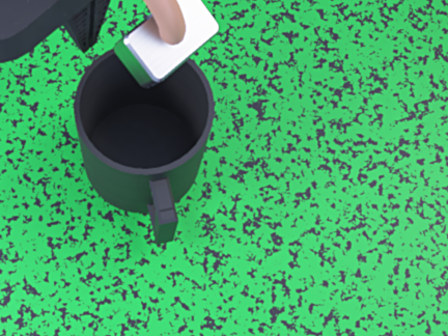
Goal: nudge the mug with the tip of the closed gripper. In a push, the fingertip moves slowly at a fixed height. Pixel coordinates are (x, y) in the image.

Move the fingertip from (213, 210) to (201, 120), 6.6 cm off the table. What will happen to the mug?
It slides, and turns counterclockwise by about 25° (seen from above).
